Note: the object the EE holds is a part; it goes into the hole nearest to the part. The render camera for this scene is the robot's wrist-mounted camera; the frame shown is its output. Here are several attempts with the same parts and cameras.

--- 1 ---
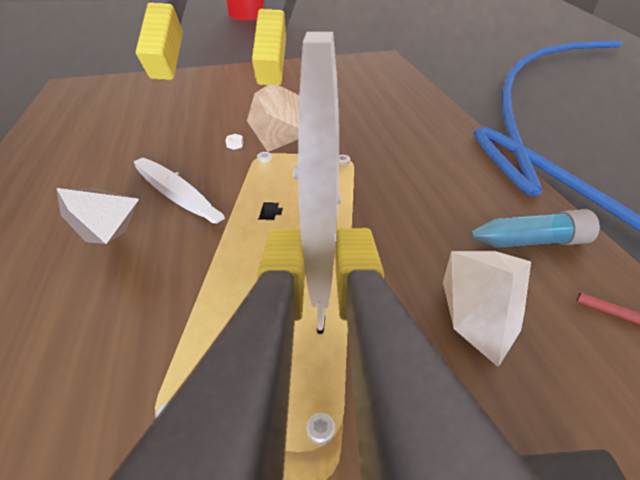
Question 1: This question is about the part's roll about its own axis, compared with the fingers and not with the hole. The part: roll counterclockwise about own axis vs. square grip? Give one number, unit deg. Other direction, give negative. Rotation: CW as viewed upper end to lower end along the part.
-5
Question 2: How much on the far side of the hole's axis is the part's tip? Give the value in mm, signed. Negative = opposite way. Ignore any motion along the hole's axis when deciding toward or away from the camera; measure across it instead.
0
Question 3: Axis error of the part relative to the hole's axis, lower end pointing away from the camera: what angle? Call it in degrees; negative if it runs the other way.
0
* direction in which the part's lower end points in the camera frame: [0.01, 0.73, 0.68]

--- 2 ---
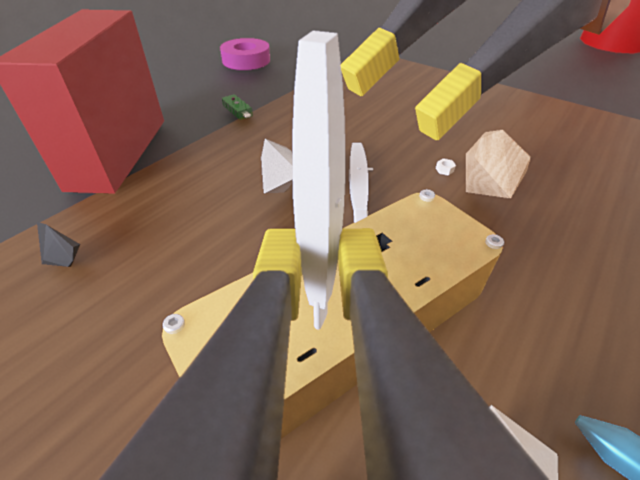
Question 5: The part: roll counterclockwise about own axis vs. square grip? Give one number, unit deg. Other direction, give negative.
-22
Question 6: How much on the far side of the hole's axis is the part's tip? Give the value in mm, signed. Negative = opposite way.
3
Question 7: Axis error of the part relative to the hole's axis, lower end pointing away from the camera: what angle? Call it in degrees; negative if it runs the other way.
-2
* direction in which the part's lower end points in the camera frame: [0.01, 0.73, 0.68]

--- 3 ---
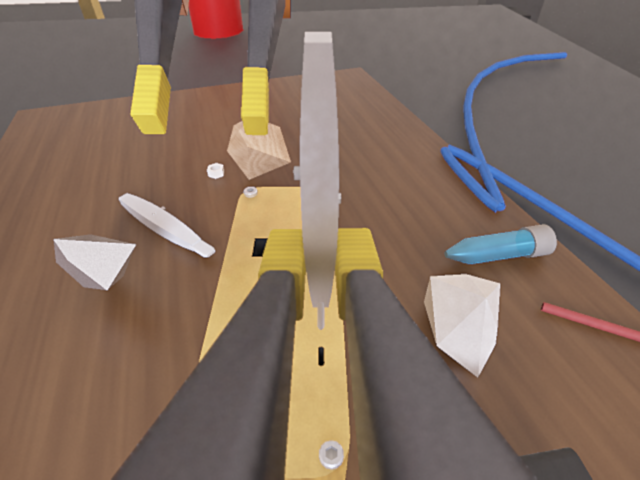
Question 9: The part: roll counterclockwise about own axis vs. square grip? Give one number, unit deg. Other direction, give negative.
0
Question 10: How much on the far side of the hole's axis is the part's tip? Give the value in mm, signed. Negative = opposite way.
0
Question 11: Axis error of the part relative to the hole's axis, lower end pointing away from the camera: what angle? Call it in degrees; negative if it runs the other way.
0
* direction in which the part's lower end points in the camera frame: [0.01, 0.73, 0.68]
